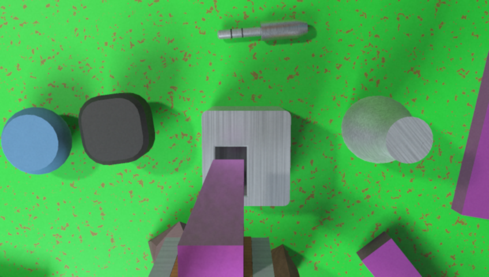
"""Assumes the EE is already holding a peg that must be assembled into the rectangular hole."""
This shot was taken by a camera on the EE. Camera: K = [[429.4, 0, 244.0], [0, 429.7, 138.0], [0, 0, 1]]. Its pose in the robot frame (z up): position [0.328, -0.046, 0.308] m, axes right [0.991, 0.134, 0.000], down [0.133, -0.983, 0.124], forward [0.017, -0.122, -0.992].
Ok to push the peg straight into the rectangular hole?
Yes. It's lined up and straight, so guide it straight in.

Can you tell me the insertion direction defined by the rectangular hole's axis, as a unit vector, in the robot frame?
[0.00, 0.00, -1.00]

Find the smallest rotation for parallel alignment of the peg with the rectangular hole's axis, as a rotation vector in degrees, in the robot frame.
[0, 0, 0]

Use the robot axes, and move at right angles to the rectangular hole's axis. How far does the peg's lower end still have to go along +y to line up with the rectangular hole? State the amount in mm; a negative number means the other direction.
-1.0
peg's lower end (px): (228, 185)
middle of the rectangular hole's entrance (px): (231, 171)
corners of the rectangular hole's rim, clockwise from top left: (214, 146), (247, 146), (247, 195), (215, 195)
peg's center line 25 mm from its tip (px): (226, 197)
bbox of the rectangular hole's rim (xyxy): [214, 146, 247, 195]
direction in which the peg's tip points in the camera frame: [0.00, -0.13, 0.99]
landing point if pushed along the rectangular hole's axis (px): (231, 169)
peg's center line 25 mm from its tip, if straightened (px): (226, 197)
